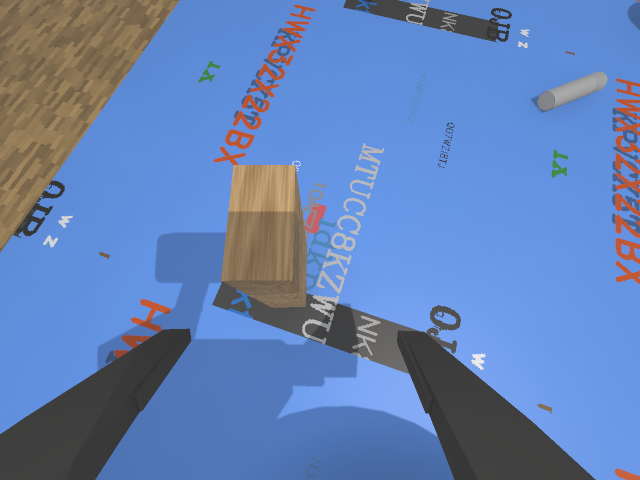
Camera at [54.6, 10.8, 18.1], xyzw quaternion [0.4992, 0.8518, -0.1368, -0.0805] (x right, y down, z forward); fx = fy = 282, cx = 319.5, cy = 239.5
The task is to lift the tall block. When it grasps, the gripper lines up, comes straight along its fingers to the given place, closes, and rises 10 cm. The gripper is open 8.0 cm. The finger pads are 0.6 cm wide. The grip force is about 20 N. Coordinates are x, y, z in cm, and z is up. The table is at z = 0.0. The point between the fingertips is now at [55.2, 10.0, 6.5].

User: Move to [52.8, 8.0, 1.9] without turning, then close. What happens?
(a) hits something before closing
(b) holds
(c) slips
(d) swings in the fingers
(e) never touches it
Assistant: b

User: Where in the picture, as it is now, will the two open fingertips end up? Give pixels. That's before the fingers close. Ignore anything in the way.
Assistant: [224, 278] and [362, 279]
